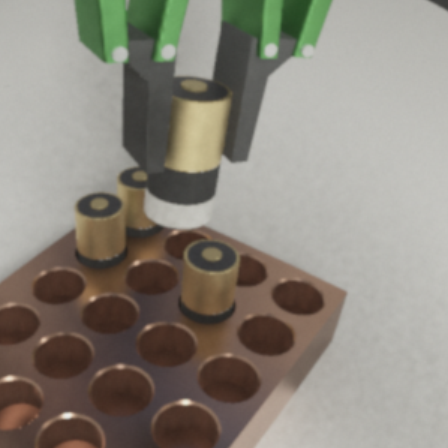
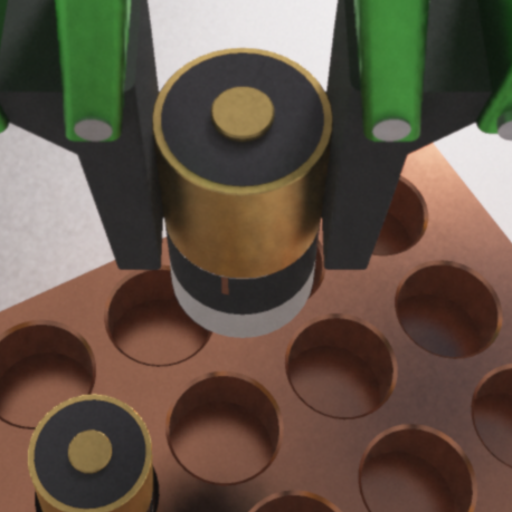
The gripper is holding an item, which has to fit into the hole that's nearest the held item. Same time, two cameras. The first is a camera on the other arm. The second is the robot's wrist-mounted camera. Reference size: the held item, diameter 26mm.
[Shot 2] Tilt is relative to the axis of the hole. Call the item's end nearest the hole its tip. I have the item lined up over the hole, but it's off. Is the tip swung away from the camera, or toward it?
Away from the camera.
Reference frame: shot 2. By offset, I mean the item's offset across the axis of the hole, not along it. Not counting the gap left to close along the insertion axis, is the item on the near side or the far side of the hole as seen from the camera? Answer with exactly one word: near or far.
far
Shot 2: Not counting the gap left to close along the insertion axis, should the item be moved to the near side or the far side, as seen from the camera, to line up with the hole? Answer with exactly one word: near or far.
near
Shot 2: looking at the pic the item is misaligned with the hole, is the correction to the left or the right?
to the right
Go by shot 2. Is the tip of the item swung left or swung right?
It's swung right.
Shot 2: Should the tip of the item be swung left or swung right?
It should be swung left.
